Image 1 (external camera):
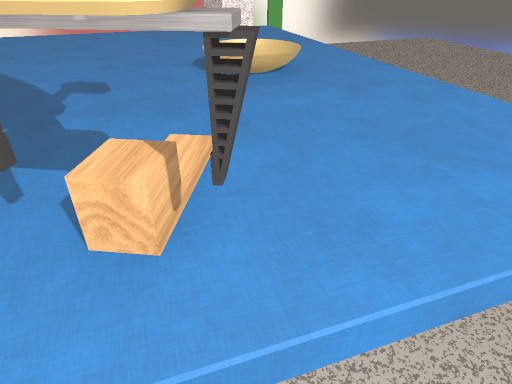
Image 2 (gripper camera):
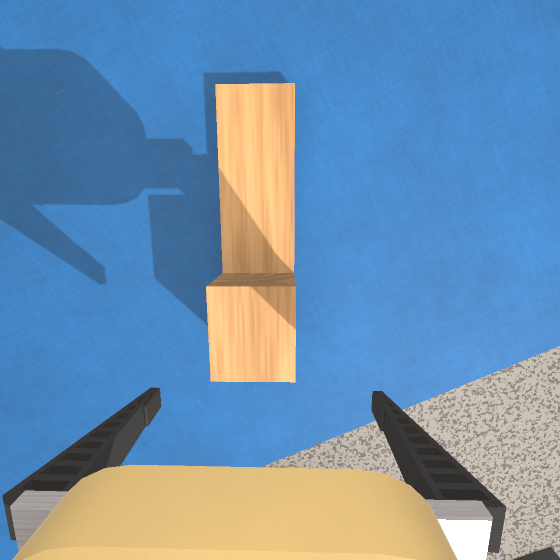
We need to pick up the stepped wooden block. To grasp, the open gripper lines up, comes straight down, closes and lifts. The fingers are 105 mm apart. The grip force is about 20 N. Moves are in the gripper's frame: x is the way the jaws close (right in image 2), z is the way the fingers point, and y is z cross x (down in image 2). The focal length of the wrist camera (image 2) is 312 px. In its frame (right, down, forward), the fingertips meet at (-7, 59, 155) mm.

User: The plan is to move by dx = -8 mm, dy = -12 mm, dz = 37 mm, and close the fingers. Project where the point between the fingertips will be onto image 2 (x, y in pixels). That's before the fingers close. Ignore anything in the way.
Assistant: (255, 345)

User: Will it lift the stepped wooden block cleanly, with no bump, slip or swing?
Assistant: Yes.
